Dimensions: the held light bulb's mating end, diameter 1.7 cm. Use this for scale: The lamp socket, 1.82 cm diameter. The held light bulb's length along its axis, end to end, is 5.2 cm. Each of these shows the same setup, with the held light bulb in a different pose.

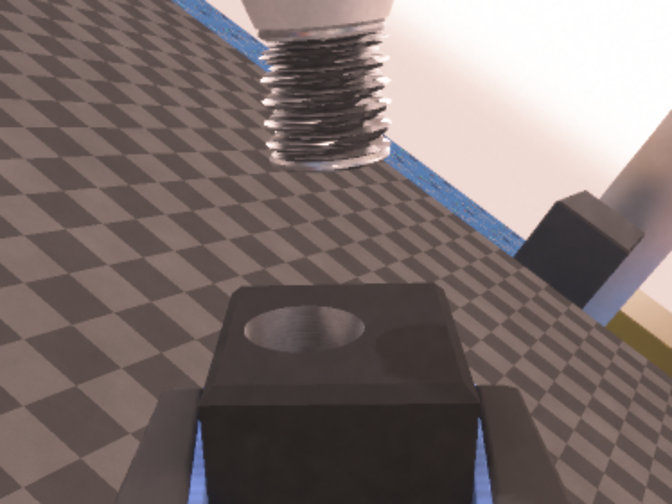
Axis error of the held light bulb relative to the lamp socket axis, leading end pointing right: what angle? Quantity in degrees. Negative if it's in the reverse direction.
3
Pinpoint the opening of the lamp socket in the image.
(303, 327)
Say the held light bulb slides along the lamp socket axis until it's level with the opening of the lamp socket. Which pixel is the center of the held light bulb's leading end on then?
(331, 331)
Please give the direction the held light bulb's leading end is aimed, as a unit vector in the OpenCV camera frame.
[0.09, 0.87, 0.48]

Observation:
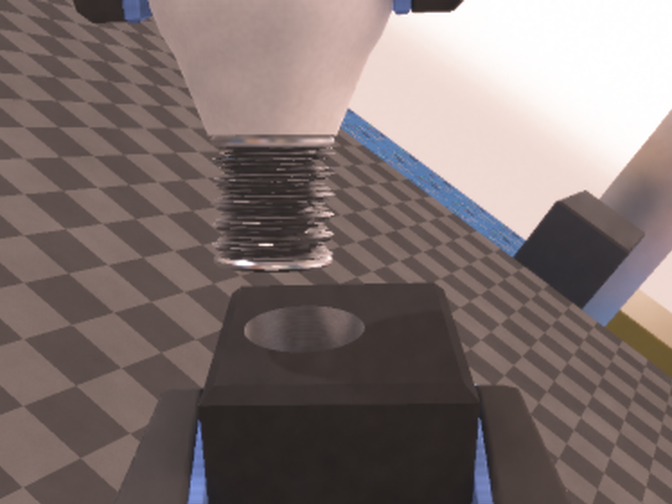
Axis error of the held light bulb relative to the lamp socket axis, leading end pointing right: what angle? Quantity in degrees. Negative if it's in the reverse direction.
-2
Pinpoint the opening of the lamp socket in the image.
(303, 327)
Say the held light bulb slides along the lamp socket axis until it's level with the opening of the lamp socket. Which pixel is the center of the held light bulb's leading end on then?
(276, 345)
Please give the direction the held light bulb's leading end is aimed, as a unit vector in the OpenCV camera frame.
[0.00, 0.95, 0.32]

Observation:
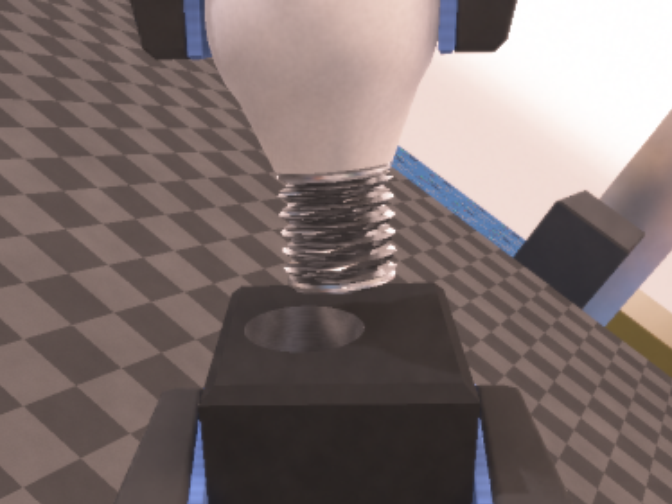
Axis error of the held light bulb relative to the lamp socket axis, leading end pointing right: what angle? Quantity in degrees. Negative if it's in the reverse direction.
3
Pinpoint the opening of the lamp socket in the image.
(303, 327)
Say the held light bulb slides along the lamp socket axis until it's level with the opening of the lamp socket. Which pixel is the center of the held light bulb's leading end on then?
(341, 318)
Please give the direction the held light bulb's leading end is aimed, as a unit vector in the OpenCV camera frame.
[0.10, 0.92, 0.39]

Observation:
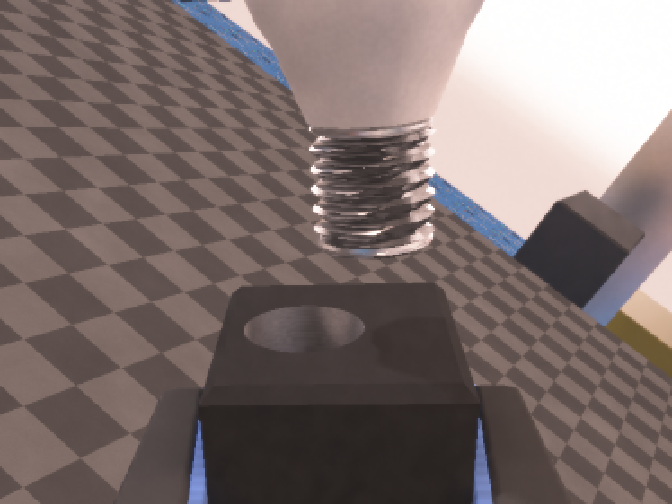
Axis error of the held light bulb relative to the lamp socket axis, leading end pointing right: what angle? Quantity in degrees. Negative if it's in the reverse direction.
2
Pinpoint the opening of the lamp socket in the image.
(303, 327)
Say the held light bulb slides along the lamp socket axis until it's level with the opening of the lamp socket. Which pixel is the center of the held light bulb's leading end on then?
(373, 330)
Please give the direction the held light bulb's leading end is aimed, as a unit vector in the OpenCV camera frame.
[0.08, 0.88, 0.47]

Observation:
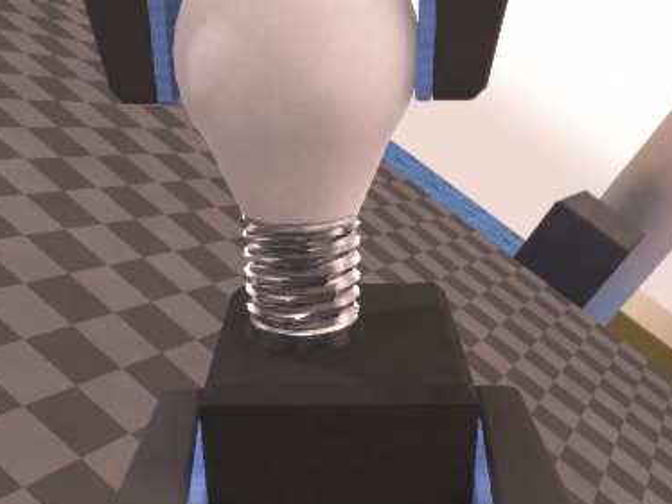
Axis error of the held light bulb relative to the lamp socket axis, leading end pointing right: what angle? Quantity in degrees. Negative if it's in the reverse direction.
0
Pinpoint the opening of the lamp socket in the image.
(303, 327)
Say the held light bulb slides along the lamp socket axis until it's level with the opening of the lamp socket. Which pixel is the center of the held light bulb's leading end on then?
(303, 327)
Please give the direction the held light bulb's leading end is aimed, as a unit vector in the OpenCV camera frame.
[0.04, 0.87, 0.49]

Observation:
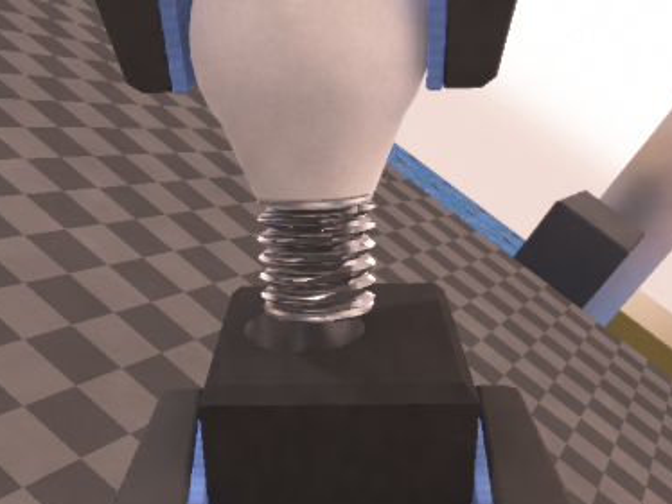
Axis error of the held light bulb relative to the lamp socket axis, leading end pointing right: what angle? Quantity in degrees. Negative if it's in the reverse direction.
1
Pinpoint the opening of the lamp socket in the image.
(303, 327)
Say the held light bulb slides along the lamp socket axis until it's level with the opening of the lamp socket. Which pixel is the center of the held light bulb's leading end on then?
(318, 330)
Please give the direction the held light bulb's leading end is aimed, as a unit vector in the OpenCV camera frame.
[0.05, 0.92, 0.38]

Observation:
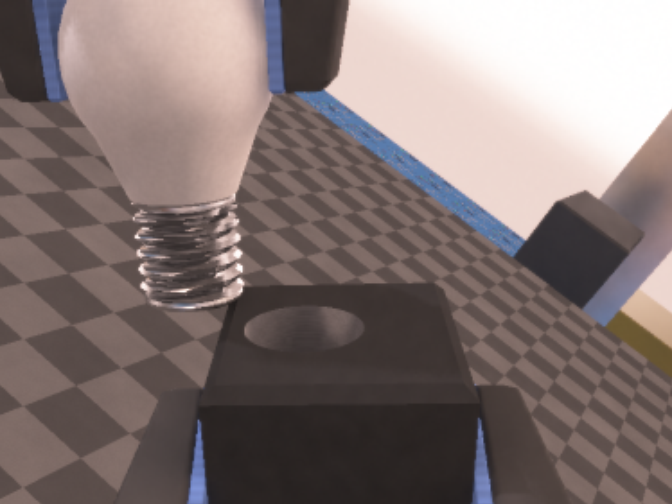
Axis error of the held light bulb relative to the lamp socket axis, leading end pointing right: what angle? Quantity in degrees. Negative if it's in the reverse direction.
1
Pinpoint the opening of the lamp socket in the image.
(303, 327)
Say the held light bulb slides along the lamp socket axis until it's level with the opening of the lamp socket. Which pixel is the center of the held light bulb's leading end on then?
(194, 299)
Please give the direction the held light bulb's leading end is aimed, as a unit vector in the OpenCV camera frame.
[0.05, 0.89, 0.45]
